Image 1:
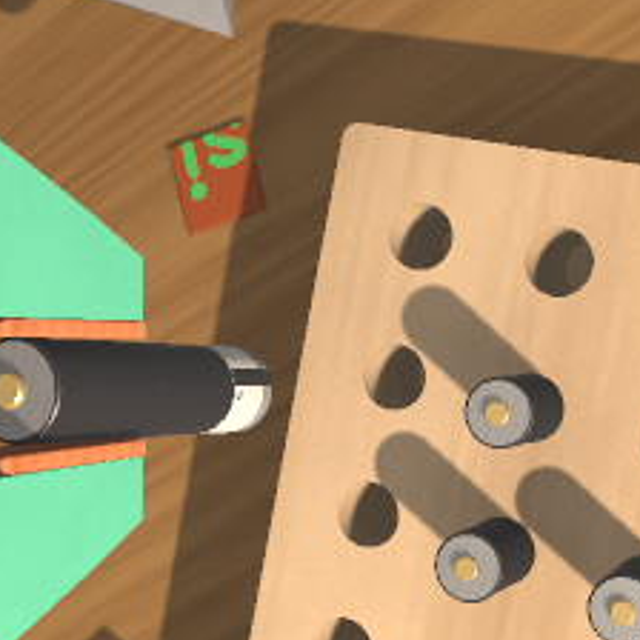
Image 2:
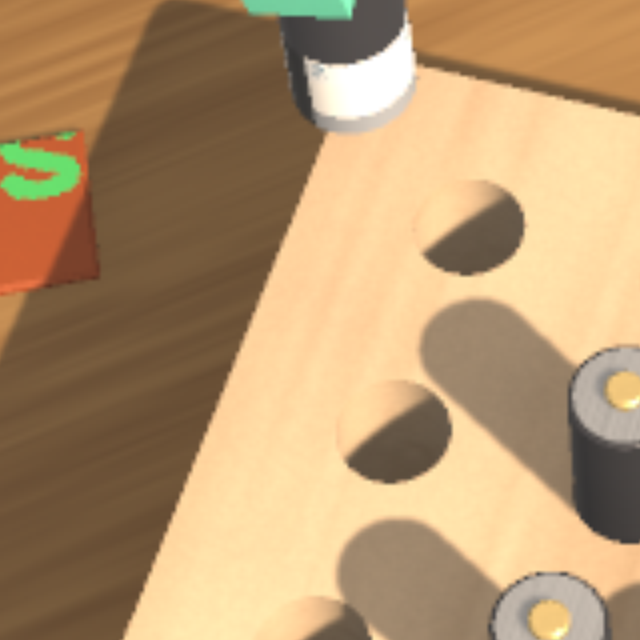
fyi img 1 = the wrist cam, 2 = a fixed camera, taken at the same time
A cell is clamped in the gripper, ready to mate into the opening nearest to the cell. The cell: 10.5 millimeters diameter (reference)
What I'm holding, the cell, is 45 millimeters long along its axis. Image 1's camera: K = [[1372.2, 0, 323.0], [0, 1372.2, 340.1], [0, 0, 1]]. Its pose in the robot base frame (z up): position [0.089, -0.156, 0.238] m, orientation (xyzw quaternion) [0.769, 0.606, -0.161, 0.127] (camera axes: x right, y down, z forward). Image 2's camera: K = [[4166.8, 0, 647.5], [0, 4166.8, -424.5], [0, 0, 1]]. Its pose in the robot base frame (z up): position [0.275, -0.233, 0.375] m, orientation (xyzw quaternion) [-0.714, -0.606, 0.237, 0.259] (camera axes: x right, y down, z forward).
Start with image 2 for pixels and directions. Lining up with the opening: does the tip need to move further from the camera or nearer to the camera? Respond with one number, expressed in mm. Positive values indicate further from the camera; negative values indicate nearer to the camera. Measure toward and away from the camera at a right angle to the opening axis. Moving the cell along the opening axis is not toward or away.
0
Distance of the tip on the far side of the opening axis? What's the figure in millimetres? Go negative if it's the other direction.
0
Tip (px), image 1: (235, 389)
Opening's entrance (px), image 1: (394, 376)
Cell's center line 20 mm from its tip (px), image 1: (148, 389)
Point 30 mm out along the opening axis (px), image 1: (319, 381)
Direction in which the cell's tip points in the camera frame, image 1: [0.42, 0.03, 0.91]
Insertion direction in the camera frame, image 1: [0.40, 0.00, 0.92]
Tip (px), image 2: (354, 84)
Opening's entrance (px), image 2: (393, 431)
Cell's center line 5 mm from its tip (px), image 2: (348, 49)
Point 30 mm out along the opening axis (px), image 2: (369, 260)
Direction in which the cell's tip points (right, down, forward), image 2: [0.05, 0.68, 0.73]
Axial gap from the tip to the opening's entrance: 58 mm
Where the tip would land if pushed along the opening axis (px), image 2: (402, 433)
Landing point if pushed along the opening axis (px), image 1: (399, 377)
